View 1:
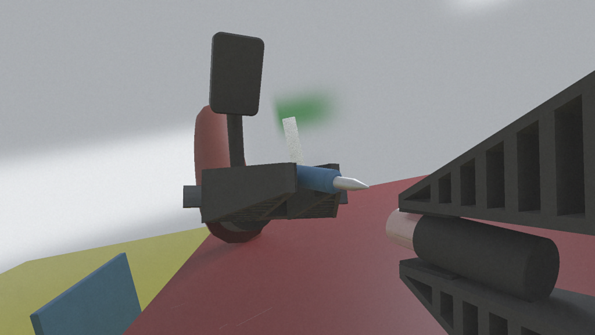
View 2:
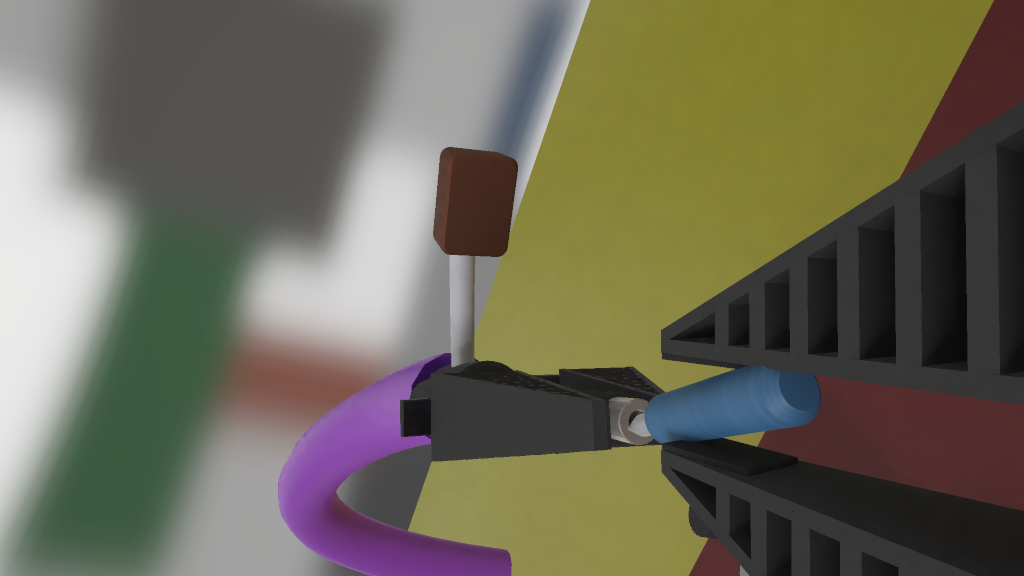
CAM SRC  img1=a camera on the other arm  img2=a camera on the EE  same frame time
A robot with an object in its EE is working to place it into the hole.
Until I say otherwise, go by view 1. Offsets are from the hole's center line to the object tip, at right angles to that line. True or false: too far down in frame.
False
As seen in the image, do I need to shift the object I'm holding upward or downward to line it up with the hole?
downward
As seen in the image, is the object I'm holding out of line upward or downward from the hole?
upward
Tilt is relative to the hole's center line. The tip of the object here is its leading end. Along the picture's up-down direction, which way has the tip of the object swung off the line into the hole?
Upward
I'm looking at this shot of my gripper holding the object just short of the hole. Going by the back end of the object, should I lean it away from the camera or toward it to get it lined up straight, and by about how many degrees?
Away from the camera, 10.7°
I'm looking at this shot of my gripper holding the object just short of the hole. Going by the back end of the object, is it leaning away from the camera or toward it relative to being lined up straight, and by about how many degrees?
Toward the camera, 10.7°
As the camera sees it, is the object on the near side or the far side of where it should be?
the near side
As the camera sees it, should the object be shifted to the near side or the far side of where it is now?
the far side
